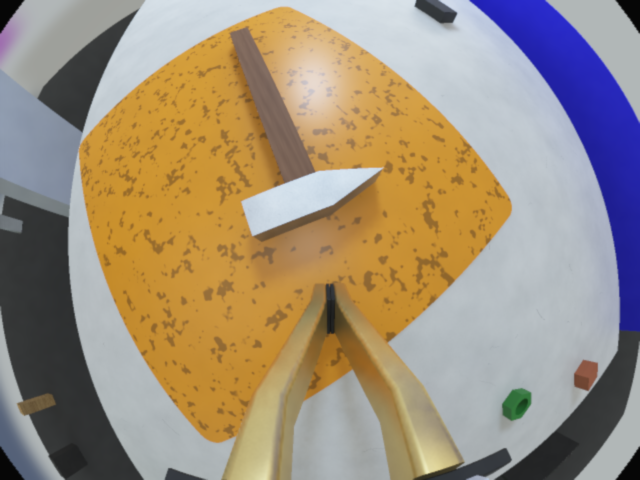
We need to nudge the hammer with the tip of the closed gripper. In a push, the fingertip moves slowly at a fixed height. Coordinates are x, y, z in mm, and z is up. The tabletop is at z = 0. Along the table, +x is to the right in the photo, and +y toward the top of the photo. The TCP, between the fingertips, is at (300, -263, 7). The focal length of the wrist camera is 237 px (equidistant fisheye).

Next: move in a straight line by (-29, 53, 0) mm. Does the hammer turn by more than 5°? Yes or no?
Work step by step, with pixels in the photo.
The push goes from (329, 300) to (281, 211).
In the photo, it goes mostly up.
The center of mass is at (296, 181).
The push's line passes left of the center of mass.
Pushing up, left of the center of mass, turns it clockwise.
Answer: Yes
